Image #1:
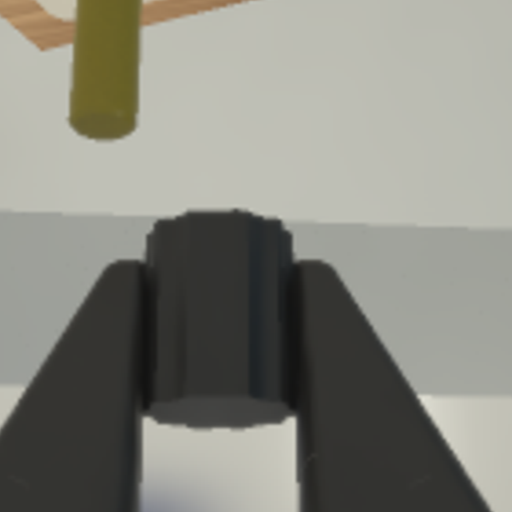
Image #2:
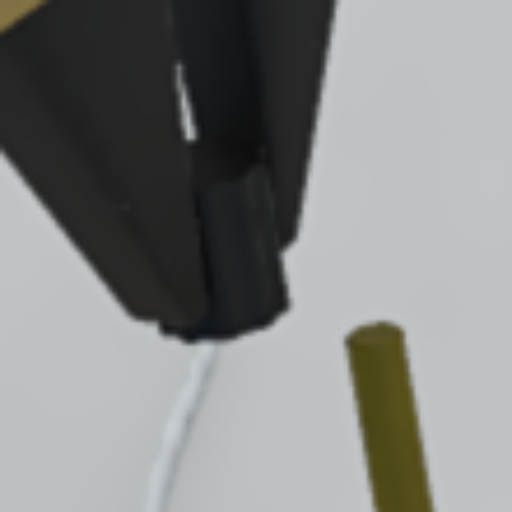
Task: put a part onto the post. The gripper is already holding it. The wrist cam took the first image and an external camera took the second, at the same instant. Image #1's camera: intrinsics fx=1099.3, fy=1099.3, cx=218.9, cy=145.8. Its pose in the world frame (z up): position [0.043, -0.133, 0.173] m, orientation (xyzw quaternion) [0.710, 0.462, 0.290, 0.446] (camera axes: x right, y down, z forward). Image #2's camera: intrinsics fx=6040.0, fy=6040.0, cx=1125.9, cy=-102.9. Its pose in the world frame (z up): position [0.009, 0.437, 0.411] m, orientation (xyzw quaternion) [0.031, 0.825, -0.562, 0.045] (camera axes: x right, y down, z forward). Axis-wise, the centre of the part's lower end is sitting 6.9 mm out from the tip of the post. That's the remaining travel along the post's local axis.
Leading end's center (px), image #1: (219, 236)
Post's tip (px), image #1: (102, 127)
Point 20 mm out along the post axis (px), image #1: (92, 326)
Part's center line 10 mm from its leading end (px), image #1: (219, 329)
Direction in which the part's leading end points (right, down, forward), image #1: [0.00, -0.90, 0.43]
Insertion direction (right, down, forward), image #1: [0.00, -0.90, 0.43]
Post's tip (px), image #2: (373, 333)
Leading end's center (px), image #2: (223, 313)
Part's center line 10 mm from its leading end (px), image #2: (209, 233)
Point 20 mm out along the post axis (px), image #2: (346, 173)
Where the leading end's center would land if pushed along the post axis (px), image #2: (233, 368)
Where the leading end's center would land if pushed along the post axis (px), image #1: (219, 176)

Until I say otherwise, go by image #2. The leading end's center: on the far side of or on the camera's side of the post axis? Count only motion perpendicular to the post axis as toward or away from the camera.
Camera's side

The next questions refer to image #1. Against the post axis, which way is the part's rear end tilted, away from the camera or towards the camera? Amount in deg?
0°
